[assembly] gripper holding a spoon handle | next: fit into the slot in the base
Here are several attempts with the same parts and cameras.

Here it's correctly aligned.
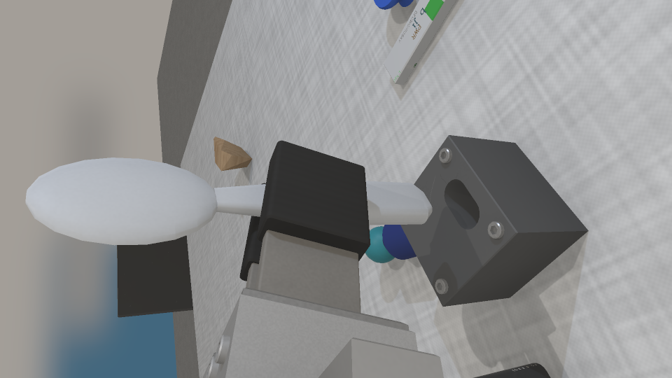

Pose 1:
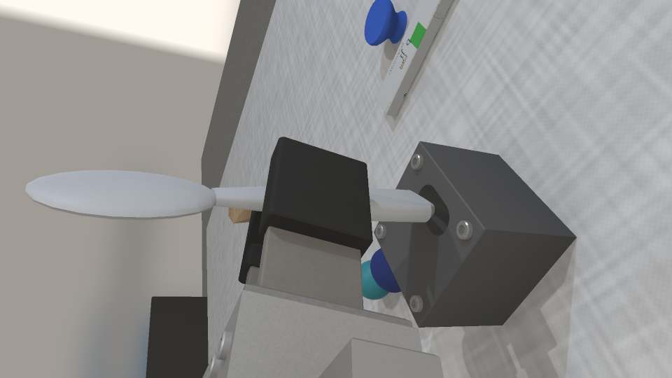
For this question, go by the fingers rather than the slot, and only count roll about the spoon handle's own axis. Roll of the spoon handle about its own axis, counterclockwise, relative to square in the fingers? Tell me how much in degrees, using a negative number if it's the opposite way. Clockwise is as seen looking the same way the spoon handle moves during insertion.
25.3
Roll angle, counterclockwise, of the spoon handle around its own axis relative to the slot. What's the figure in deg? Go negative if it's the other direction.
16.9
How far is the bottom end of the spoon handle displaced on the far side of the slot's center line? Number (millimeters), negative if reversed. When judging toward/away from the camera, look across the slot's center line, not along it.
3
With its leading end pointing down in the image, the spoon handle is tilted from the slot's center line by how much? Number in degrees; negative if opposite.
-2.8
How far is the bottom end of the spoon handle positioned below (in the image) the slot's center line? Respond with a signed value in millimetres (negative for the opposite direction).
-1
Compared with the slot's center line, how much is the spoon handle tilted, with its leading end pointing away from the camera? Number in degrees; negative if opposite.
4.3

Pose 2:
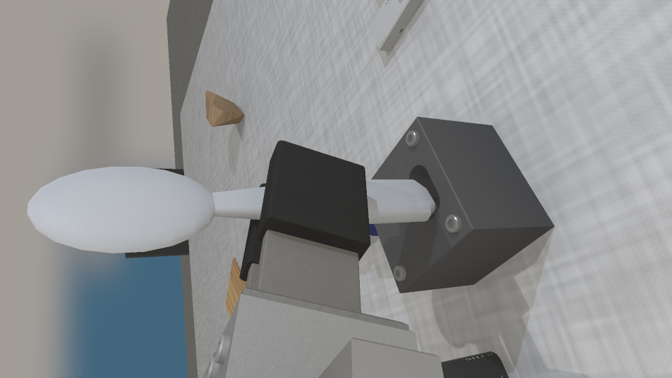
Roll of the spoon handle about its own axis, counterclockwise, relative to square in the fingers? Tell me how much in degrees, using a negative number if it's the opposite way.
0.0
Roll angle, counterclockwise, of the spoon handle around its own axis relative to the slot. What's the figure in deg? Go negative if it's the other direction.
6.7
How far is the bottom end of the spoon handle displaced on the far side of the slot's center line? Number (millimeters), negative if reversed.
-3
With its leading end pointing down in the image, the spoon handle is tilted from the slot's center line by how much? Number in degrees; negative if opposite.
-1.2
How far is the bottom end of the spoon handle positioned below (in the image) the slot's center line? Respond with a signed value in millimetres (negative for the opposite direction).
3
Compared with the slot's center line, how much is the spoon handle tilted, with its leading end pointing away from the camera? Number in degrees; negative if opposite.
-1.7

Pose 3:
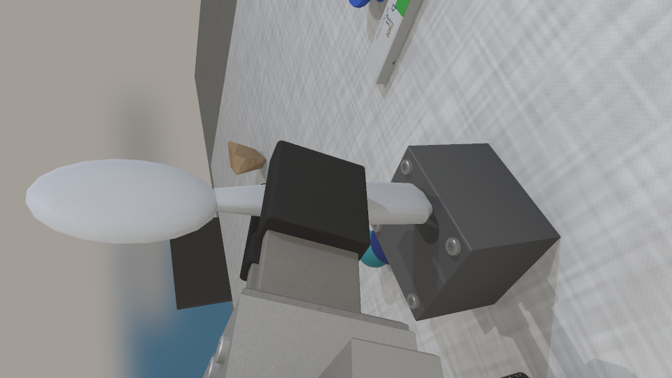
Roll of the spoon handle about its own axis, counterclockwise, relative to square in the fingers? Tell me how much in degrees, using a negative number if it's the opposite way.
2.2
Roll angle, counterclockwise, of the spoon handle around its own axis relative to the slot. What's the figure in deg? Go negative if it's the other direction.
2.2
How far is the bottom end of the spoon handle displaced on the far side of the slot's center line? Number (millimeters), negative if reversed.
-3
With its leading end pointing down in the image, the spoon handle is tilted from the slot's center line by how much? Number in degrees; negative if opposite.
4.7
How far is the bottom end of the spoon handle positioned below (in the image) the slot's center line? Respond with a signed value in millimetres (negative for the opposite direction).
-5
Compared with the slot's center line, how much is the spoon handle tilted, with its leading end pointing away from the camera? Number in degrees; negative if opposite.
6.3

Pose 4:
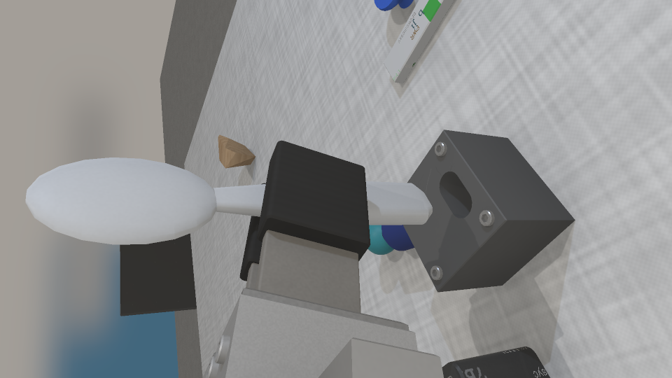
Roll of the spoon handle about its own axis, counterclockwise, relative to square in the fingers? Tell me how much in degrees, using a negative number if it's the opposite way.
0.0
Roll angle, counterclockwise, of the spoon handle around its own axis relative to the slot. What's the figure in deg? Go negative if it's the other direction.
0.0
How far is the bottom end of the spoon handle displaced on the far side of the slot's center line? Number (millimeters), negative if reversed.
-8
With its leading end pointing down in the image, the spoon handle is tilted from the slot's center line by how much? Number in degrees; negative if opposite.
-0.2
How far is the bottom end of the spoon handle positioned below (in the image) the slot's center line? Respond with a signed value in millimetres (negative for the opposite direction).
4
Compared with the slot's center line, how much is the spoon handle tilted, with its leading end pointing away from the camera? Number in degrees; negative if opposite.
-0.2

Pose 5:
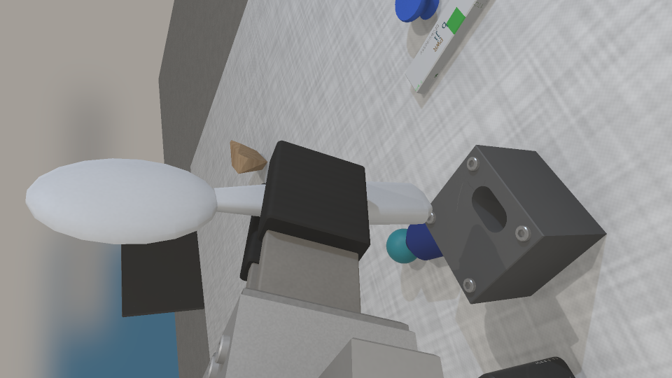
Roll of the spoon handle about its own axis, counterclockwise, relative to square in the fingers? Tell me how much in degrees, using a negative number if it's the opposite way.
1.3
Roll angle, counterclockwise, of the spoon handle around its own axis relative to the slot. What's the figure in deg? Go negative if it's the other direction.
1.3
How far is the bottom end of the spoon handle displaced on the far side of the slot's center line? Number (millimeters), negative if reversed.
-4
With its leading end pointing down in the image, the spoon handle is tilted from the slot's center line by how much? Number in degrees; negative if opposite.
0.0
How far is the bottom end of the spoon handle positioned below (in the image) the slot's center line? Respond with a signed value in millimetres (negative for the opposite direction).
-2
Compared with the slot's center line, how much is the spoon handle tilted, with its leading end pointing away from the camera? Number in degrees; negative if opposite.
0.0

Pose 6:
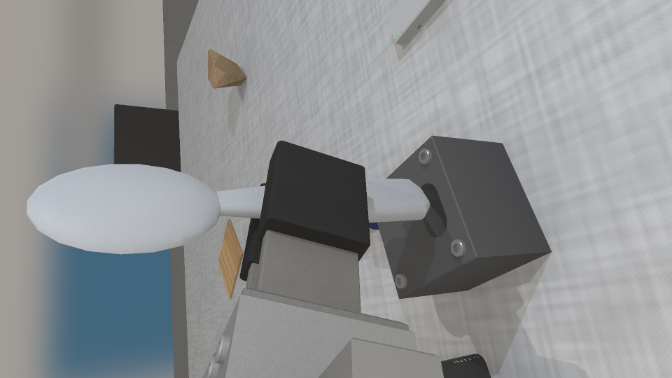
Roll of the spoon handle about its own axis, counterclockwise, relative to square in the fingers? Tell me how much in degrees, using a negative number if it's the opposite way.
0.0
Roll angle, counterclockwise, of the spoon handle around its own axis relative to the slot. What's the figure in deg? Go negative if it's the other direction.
14.4
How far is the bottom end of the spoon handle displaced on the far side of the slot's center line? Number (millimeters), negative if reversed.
-2
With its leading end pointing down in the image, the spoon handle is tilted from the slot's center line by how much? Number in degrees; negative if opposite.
-1.7
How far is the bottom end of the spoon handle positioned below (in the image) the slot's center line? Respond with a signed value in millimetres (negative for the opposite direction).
-4
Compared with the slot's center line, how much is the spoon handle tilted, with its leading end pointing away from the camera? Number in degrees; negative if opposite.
2.1
